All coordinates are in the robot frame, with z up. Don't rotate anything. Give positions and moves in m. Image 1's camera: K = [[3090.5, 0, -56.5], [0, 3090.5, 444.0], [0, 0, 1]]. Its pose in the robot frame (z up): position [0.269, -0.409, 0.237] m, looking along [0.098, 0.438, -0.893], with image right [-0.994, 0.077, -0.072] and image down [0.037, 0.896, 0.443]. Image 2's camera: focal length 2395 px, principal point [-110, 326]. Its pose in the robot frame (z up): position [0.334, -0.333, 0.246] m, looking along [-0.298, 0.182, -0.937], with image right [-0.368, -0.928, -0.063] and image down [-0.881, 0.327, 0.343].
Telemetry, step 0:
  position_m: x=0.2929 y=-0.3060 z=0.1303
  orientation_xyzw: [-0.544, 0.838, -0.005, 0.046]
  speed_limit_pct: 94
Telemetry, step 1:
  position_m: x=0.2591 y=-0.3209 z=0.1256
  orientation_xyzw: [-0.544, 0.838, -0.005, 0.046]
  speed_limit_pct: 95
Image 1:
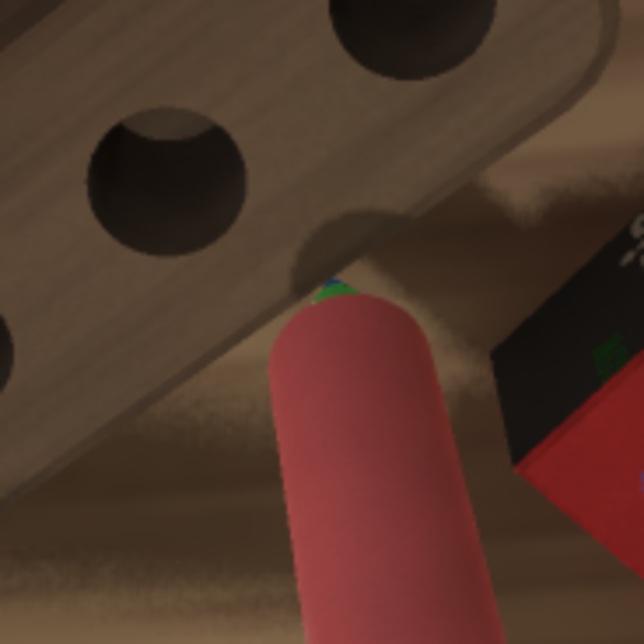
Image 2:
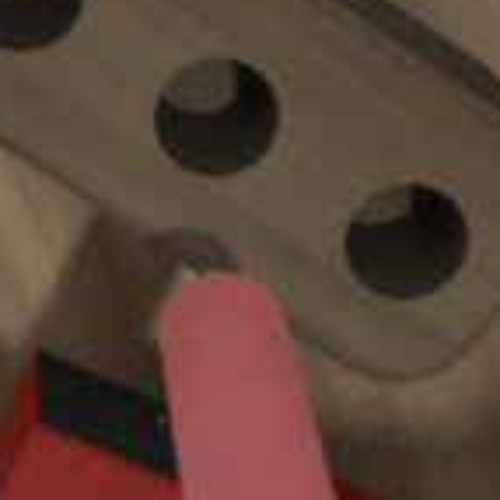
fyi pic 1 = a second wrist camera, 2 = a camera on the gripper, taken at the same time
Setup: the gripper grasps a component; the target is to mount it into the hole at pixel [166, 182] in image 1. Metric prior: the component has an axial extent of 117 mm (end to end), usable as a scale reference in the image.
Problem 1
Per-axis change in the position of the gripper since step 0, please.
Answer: x=-0.0338 y=-0.0149 z=-0.0047
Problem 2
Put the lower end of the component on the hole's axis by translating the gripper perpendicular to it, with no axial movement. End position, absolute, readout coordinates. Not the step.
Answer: x=0.2706 y=-0.3260 z=0.1256
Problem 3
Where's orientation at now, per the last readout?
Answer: [-0.544, 0.838, -0.005, 0.046]
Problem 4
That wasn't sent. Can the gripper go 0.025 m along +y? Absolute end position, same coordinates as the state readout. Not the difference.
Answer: x=0.2591 y=-0.2959 z=0.1256
